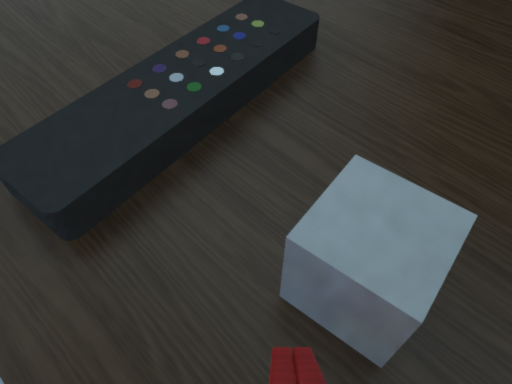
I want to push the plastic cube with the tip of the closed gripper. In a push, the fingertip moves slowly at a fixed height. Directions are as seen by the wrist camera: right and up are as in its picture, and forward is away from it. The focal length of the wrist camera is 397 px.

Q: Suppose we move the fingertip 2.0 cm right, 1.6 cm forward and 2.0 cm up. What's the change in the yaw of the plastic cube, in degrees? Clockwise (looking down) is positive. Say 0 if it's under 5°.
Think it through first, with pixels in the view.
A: The push goes from (291, 375) to (349, 291).
In the view, it goes mostly up.
The center of mass is at (368, 259). Projected to the push's height, it's at (365, 267).
The push's line passes through the center of mass.
Pushing up, through the center of mass, slides it with almost no turn.
Answer: 0
